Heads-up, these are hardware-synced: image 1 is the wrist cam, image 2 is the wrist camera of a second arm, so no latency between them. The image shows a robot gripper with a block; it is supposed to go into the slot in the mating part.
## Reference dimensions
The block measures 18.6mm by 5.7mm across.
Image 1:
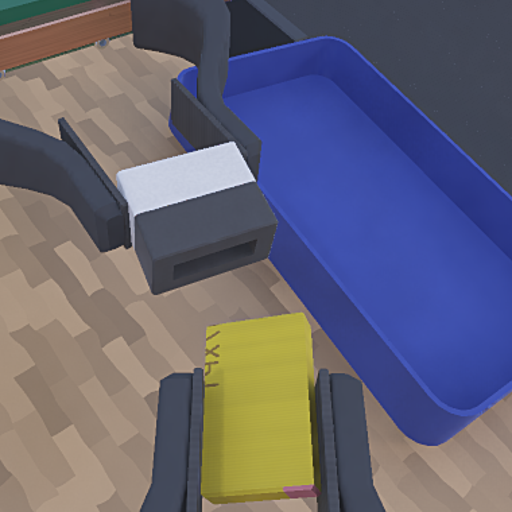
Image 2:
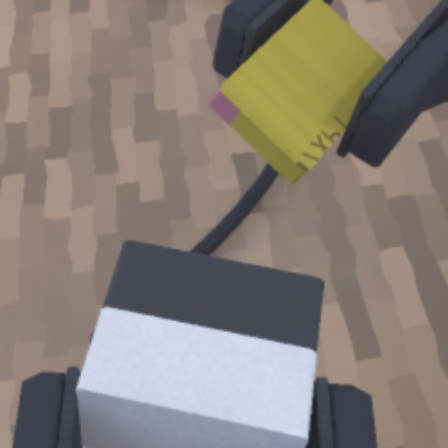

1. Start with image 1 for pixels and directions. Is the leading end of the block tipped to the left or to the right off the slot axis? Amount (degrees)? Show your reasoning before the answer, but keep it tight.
Leading end at (258, 324)
30 mm back along its center line: (260, 496)
If it were straight, that would be at (335, 482)
The difference has a component of 72.3 px to the left
At about 6.25 px/mm, that's 72.3 / 6.25 = 11.6 mm
Its back end leans asin(11.6 / 30) = 23° that way, so its leading end points to the right
Final answer: Right, 23°
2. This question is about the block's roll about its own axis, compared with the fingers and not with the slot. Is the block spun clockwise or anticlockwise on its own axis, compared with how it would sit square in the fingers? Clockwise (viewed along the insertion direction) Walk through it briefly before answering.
Across its leading end, its midline runs from (214, 330) to (304, 317)
Square in the fingers, that would run from (211, 323) to (305, 324)
So it's rolled about 18° anticlockwise
Final answer: Anticlockwise
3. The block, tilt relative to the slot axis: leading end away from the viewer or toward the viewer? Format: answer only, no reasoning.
Away
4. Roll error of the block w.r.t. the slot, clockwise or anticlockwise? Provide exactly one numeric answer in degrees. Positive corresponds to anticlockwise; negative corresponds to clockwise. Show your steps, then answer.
Across its leading end, its midline runs from (214, 330) to (304, 317)
Matched to the slot, that would run from (212, 321) to (304, 326)
So it's rolled about 24° anticlockwise
Final answer: 24
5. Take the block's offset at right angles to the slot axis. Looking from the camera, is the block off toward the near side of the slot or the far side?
Near side
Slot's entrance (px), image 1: (215, 259)
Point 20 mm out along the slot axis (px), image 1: (253, 340)
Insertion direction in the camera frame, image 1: [-0.40, -0.76, 0.51]
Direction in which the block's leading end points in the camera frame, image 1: [0.00, -0.78, 0.62]
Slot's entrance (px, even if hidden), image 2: (218, 289)
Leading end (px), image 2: (255, 137)
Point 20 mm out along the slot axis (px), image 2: (239, 189)
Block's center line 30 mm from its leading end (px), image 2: (348, 39)
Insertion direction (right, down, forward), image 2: [-0.20, 0.69, -0.70]
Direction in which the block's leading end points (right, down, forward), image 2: [-0.59, 0.57, -0.58]
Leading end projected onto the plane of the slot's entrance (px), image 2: (233, 244)
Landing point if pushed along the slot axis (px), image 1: (214, 233)
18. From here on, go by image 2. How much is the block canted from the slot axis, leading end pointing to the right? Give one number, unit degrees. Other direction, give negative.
-24
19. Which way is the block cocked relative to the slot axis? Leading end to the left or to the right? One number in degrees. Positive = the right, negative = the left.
-24
